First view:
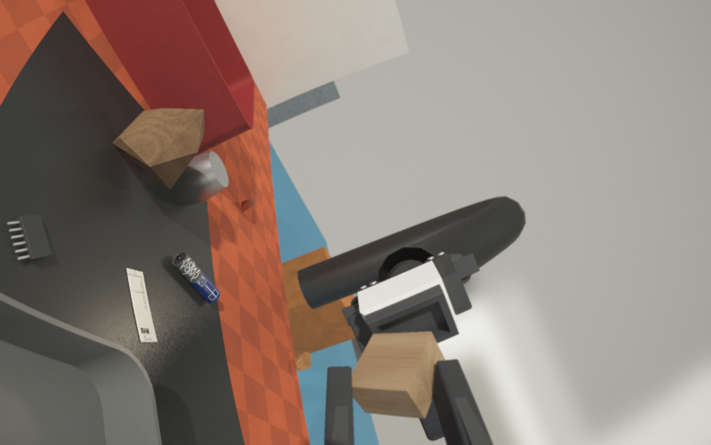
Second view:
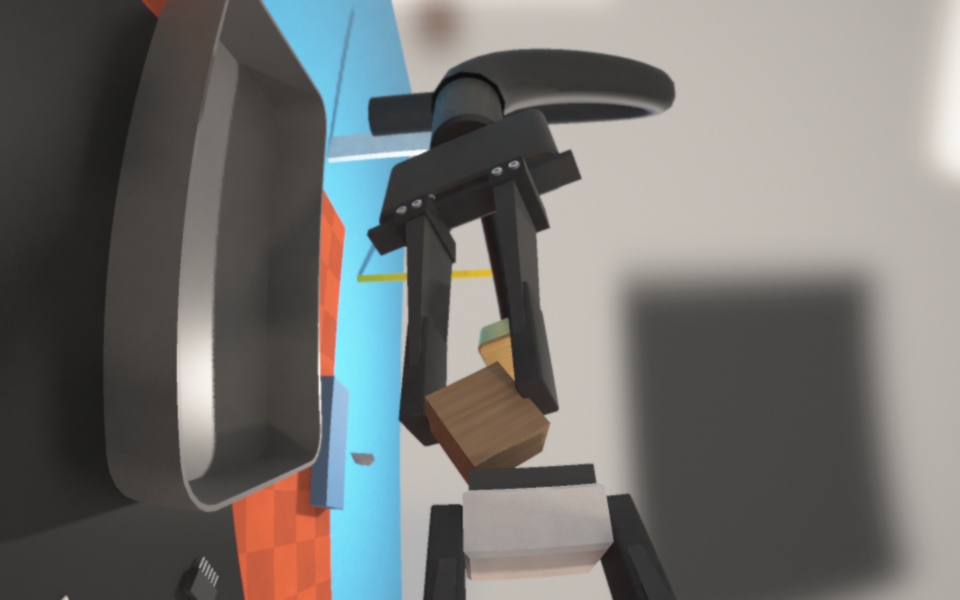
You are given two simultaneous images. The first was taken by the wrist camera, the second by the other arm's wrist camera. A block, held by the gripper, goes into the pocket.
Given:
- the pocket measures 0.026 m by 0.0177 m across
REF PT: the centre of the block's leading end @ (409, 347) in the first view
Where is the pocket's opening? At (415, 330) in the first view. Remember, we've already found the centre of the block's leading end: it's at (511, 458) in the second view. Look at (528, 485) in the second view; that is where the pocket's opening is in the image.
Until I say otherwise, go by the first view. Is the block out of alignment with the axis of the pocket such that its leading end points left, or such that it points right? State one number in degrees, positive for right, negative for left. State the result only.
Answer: 31

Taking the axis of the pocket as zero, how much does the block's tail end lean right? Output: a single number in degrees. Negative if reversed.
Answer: -31
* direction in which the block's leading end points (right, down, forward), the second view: [0.55, 0.60, -0.58]
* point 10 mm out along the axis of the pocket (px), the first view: (420, 345)
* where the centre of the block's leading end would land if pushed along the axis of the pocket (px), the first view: (405, 334)
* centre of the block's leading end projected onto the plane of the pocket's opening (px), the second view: (513, 485)
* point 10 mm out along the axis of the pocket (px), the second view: (525, 453)

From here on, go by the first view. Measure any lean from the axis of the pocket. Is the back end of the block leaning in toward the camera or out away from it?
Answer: away
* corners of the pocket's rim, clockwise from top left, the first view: (377, 326), (438, 301), (450, 332), (393, 356)

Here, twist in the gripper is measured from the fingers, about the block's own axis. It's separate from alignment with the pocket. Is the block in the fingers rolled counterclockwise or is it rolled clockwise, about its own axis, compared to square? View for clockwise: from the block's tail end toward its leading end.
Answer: counterclockwise
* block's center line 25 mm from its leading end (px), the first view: (385, 400)

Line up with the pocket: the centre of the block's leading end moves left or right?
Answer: right

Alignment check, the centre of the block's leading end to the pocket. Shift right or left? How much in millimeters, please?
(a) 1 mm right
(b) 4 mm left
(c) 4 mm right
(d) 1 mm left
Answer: c

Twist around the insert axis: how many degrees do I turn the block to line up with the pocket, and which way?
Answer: 3°, clockwise

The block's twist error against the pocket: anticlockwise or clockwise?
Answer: The twist error is anticlockwise.
